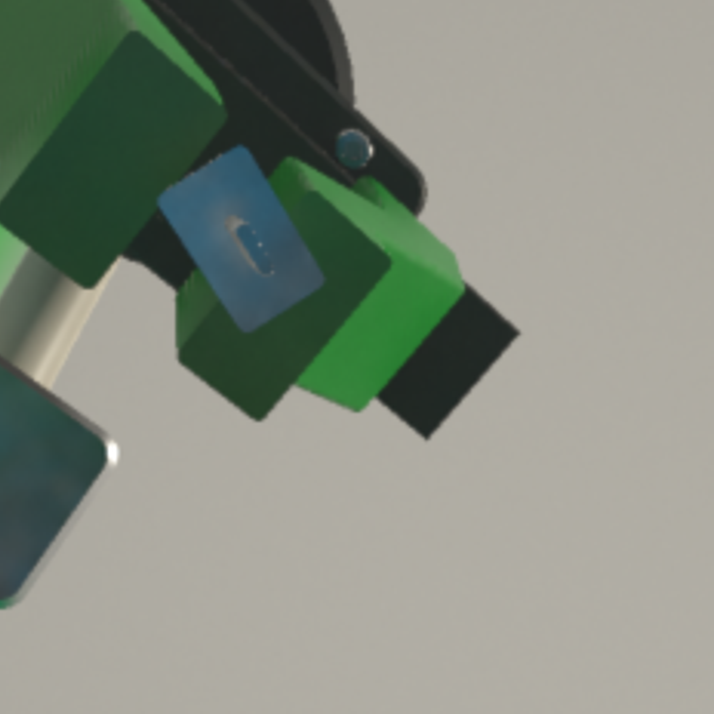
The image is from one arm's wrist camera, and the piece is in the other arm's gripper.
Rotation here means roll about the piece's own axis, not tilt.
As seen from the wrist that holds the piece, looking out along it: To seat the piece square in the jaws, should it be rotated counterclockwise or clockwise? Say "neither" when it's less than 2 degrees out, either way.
Clockwise
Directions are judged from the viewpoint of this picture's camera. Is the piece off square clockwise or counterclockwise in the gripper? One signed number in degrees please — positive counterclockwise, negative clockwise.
-19
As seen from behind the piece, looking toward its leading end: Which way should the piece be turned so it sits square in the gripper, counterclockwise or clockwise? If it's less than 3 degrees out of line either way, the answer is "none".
Clockwise
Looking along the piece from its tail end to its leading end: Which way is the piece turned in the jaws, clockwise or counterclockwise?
Counterclockwise
